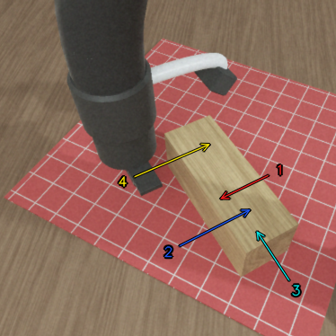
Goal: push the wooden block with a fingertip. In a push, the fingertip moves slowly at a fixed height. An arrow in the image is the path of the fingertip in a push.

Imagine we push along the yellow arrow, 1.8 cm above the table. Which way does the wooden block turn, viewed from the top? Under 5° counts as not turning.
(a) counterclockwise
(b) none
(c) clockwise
c
